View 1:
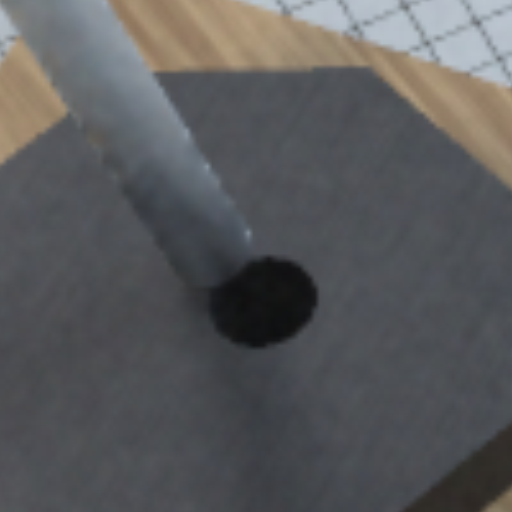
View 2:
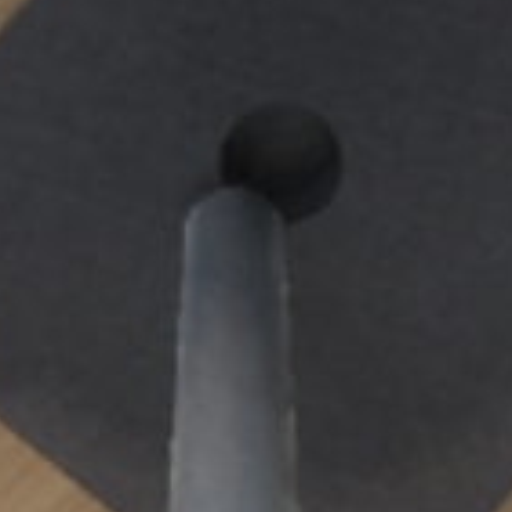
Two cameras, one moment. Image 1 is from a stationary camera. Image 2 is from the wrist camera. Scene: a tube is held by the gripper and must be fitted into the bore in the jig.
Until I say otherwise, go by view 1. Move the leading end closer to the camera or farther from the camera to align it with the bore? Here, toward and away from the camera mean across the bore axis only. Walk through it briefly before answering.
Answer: View 1: leading end at [212, 253], bore at [262, 301]
View 2: leading end at [234, 232], bore at [281, 164]
Let g be the gap along the axis, d the offset away from view 1's camera, and s the offset to the right in view 1
s ≈ -4.7 mm
In view 1 it looks 8.9 mm out along the axis: 0.59 g + 0.81 d + 0.01 s = 8.9
In view 2 it looks -6.9 mm across the axis (right is positive): -0.95 d - 0.33 s = -6.9
Solving: g = 3.0 mm, d = 8.9 mm
So: Closer
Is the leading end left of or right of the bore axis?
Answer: Left
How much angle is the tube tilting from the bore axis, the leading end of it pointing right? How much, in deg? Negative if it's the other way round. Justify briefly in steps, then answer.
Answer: Leading end at [212, 253]
50 mm back along its center line: [77, 39]
If it were straight, that would be at [140, 39]
The difference has a component of 60.7 px left
At about 7.48 px/mm, that's 60.7 / 7.48 = 8.1 mm
Its rear end leans asin(8.1 / 50) = 9° that way, so its leading end points right
So: 9
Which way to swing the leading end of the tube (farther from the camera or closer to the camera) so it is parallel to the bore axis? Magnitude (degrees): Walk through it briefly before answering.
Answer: Leading end at [212, 253]
50 mm back along its center line: [77, 39]
If it were straight, that would be at [140, 39]
The difference has a component of 22.2 px farther from the camera
At about 5.69 px/mm, that's 22.2 / 5.69 = 3.9 mm
Its rear end leans asin(3.9 / 50) = 4° that way, so its leading end points closer to the camera
So: Farther, 4 degrees
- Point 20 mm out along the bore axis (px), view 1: [236, 221]
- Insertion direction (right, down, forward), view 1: [0.06, 0.53, 0.85]
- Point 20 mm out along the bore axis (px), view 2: [285, 204]
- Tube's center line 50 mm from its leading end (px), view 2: [234, 453]
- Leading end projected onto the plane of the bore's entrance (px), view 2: [234, 226]
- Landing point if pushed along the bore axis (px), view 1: [216, 265]
